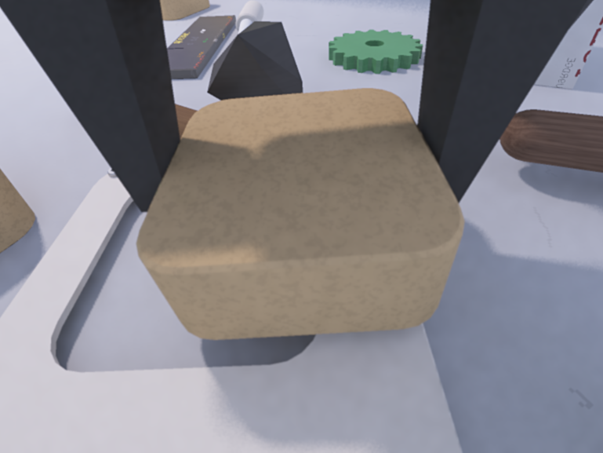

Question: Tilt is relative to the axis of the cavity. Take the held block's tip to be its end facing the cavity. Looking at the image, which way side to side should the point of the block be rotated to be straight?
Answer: Left
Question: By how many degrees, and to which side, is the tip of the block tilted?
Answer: 2° to the right
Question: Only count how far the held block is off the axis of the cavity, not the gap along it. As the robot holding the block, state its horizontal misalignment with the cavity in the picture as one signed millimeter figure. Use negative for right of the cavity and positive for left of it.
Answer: -26.7 mm
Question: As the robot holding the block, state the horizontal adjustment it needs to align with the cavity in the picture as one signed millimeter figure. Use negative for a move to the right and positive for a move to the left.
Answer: +26.7 mm
